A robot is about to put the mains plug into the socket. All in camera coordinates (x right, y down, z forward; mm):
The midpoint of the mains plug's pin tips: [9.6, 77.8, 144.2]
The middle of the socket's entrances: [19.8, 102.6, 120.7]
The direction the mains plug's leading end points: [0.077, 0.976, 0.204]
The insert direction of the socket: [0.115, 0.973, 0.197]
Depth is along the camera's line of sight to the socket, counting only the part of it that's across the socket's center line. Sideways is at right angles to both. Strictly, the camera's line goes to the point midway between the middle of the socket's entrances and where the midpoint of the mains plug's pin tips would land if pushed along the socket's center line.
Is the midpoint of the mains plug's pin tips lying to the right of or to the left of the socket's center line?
left
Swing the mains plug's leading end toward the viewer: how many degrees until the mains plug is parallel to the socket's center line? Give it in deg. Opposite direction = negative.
0.3
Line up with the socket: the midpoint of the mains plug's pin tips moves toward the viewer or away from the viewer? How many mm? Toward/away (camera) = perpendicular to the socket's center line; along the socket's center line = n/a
28 mm toward
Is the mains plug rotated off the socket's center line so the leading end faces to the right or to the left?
left
